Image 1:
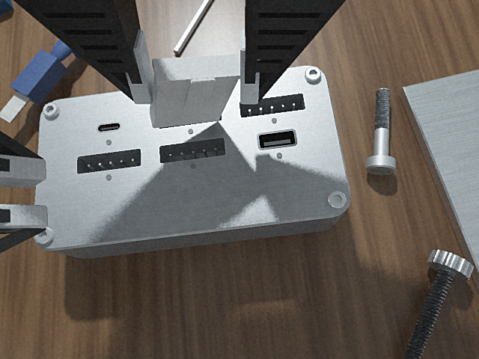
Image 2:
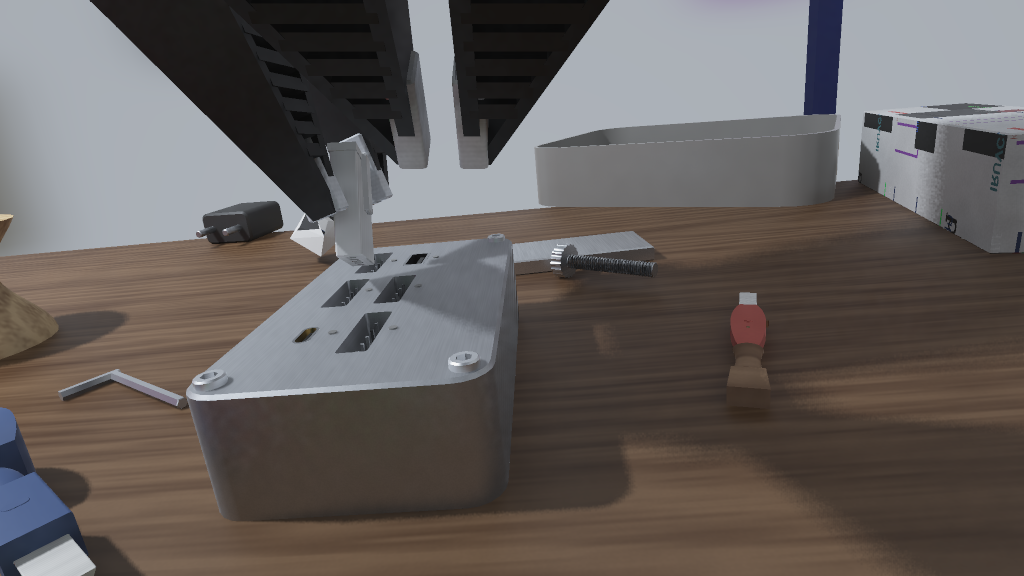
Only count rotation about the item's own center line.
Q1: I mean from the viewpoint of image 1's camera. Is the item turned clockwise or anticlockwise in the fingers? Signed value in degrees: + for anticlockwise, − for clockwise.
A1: 16

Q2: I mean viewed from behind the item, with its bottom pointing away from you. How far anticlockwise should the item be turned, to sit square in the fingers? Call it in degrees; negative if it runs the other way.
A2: -16
